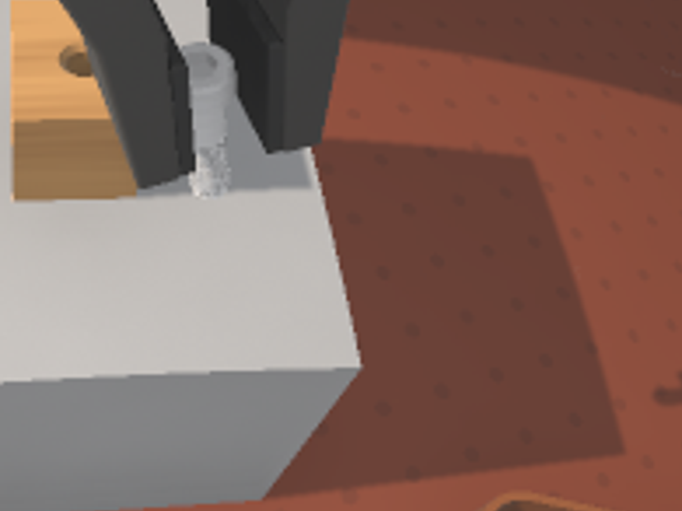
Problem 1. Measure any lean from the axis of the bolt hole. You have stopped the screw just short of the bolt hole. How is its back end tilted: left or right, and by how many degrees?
Left, 13°
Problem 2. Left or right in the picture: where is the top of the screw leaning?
Left
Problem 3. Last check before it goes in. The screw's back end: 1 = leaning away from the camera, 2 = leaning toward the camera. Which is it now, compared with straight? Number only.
2
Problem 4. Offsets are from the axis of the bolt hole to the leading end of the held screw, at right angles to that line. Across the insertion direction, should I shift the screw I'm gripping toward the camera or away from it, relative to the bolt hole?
I should shift it away from the camera.
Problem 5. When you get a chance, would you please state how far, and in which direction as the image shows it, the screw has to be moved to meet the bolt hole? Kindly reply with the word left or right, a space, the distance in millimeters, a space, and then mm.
left 25 mm
